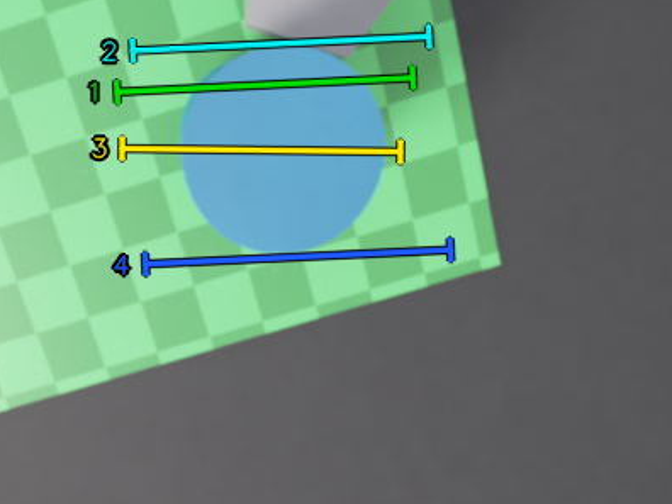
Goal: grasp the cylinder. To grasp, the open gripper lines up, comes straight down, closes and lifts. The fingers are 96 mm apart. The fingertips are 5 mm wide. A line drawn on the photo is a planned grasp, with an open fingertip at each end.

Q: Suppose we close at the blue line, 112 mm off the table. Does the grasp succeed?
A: No.
